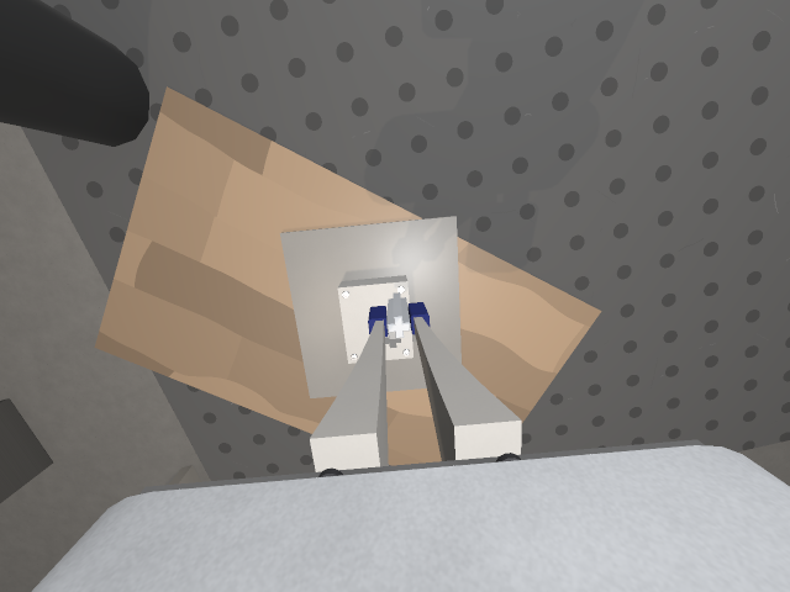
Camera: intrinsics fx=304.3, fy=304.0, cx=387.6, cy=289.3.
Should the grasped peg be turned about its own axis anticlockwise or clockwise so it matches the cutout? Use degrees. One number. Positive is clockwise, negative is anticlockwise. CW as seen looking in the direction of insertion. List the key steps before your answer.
Across its tip, its midline runs from (389, 301) to (405, 300)
Matched to the cutout, that would run from (389, 301) to (405, 300)
So it's rolled about 0°
=> 0
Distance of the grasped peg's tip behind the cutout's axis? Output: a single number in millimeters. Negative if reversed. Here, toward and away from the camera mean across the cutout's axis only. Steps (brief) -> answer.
Tip at (397, 301), cutout at (392, 340)
Gap along the axis ≈ 19.3 mm
Pushed straight in, it lands at (396, 293)
Its miss has a component of 46.1 px toward the viewer
Scale that way ≈ 1.24 px/mm
Offset = 46.1 / 1.24 = 37.2 mm
=> -37.2
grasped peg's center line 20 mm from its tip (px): (397, 310)
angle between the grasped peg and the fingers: 2°
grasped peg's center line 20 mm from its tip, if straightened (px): (398, 310)
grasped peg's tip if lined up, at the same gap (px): (393, 351)
